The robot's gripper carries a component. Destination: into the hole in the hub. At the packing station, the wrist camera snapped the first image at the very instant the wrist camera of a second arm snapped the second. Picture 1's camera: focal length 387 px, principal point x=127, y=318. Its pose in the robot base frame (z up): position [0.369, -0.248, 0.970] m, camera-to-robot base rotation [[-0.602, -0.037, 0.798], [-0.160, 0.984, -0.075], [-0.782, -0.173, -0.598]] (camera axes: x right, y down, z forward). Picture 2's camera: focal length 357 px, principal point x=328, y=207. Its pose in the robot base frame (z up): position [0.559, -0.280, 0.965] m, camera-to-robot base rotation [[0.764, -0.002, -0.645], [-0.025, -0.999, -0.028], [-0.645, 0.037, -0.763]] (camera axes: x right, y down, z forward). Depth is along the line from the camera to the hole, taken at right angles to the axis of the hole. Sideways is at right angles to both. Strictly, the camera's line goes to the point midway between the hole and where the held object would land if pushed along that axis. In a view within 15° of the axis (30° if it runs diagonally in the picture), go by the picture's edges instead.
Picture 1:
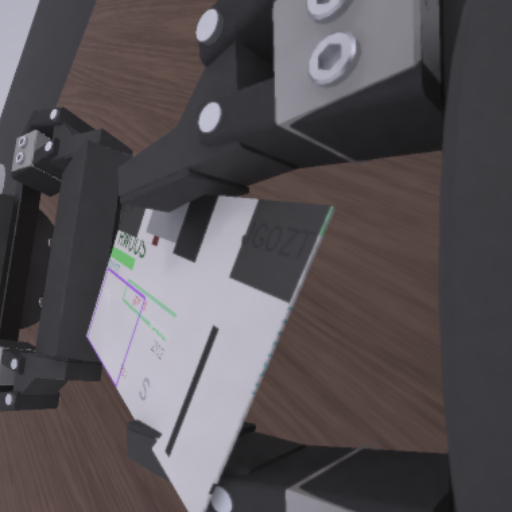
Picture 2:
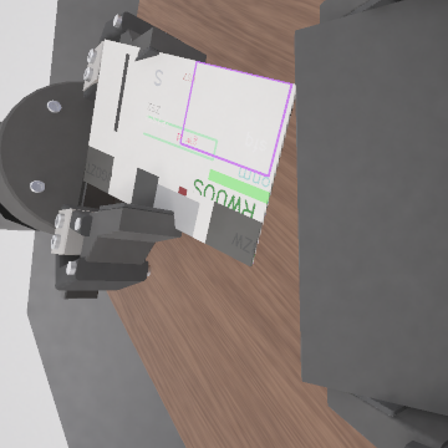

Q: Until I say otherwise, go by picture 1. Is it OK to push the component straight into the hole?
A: No. Swing the component's back end 16 deg toward the top of the picture and 12 deg further from the camera, pivoting on its tip. Roll it 2 deg anticlockwise, as seen from its back end. Shift the component 1 mm toward the top of the picture and 7 mm further from the camera. Then slide it straight in.

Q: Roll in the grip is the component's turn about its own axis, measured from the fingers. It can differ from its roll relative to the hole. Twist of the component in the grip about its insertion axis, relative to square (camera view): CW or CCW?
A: CW

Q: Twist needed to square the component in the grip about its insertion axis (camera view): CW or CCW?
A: CCW

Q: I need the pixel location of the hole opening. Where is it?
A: x=111, y=262

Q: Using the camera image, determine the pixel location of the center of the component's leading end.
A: x=108, y=265

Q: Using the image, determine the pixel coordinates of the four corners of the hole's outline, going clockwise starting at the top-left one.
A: x=118, y=195, x=122, y=196, x=103, y=331, x=99, y=330

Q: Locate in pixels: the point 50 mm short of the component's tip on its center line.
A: x=165, y=309

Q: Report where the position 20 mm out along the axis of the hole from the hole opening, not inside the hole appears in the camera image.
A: x=132, y=254

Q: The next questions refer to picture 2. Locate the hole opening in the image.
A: x=327, y=195

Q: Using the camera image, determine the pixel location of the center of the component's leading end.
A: x=273, y=180

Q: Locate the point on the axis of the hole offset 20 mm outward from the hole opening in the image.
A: x=269, y=197

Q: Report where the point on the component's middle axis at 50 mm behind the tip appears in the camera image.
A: x=157, y=136

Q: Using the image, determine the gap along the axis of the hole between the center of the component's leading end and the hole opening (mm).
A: 14 mm

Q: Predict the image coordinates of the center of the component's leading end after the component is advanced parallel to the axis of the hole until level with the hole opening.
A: x=317, y=177

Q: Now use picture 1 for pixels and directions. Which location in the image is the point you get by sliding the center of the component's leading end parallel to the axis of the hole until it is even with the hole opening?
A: x=95, y=270
